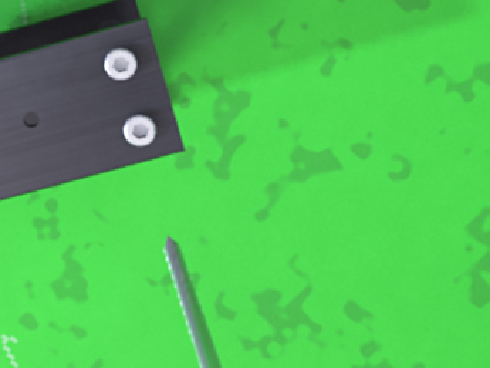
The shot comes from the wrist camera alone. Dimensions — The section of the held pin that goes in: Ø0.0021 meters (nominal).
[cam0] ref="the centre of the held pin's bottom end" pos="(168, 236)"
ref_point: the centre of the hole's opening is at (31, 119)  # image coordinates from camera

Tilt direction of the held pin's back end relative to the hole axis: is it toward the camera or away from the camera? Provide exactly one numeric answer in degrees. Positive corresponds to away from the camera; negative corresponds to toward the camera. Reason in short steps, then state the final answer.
Tip at (168, 236)
20 mm back along its center line: (199, 332)
If it were straight, that would be at (188, 304)
The difference has a component of 29.8 px away from the camera
At about 9.25 px/mm, that's 29.8 / 9.25 = 3.2 mm
Its back end leans asin(3.2 / 20) = 9° that way, so its tip points toward the camera
Answer: +9
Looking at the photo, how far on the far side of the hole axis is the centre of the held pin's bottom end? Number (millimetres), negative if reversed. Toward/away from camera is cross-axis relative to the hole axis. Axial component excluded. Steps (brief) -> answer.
Tip at (168, 236), hole at (31, 119)
Gap along the axis ≈ 26.0 mm
Pushed straight in, it lands at (149, 173)
Its miss has a component of 66.8 px away from the camera
Scale that way ≈ 6.72 px/mm
Offset = 66.8 / 6.72 = 9.9 mm
Answer: +9.9
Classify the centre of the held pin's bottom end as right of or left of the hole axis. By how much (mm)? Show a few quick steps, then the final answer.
Tip at (168, 236), hole at (31, 119)
Gap along the axis ≈ 26.0 mm
Pushed straight in, it lands at (149, 173)
Its miss has a component of 110.2 px right
Scale that way ≈ 6.87 px/mm
Offset = 110.2 / 6.87 = 16.0 mm
Answer: right, 16.0 mm
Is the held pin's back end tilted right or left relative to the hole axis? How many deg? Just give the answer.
right, 2 deg
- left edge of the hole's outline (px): (23, 120)
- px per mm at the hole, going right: 6.8
